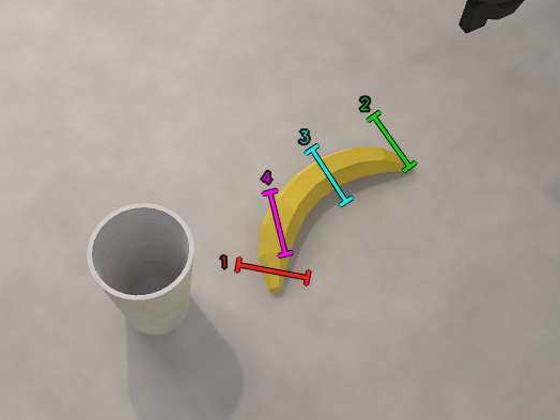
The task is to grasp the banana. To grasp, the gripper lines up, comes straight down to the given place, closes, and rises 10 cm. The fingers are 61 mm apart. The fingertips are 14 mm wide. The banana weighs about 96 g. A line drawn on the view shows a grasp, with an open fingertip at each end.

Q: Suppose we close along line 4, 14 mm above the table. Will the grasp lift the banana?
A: No.
